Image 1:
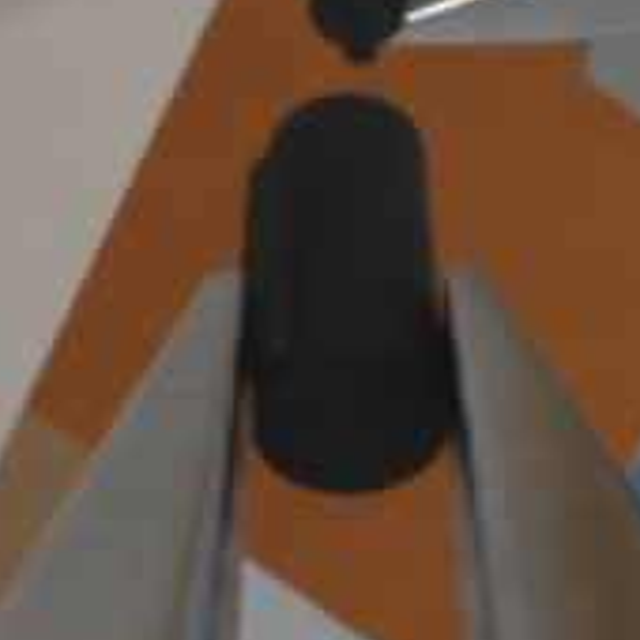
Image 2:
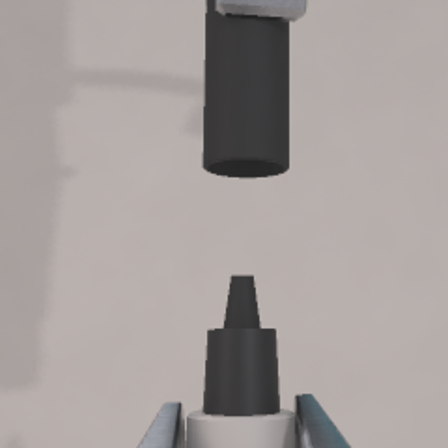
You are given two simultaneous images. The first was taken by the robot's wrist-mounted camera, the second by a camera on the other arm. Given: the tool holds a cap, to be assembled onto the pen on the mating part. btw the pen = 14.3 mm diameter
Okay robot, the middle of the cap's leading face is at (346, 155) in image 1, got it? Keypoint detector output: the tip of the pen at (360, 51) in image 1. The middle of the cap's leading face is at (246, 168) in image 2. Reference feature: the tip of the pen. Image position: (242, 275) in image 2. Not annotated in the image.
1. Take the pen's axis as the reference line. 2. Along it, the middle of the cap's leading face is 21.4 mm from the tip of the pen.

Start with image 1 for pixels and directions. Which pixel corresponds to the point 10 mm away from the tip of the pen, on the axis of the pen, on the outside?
(361, 100)

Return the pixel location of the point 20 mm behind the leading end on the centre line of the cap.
(348, 284)

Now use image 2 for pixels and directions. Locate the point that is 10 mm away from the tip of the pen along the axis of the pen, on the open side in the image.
(242, 223)

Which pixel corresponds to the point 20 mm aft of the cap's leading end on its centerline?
(247, 73)

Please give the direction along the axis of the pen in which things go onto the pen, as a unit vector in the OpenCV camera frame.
[0.00, 0.98, -0.18]

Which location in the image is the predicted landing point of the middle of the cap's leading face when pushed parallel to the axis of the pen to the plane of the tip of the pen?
(245, 276)

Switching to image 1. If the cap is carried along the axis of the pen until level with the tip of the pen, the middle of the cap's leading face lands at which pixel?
(344, 46)

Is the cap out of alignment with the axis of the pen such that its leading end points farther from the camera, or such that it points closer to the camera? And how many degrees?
0°
